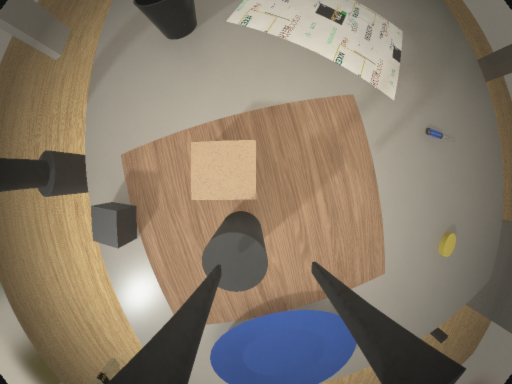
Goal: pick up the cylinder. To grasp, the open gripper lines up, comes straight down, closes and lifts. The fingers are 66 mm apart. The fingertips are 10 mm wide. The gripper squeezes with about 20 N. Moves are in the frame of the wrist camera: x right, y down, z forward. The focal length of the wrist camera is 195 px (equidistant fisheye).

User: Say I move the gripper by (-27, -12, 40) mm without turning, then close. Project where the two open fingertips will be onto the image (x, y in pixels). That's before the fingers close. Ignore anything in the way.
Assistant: (199, 239) and (271, 239)

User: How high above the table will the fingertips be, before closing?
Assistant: 71 mm

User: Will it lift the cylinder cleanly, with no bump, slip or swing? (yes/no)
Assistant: yes

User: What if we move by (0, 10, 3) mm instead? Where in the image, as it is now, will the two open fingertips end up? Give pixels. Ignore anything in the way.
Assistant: (222, 280) and (309, 277)

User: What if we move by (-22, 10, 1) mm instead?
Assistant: (194, 278) and (282, 279)
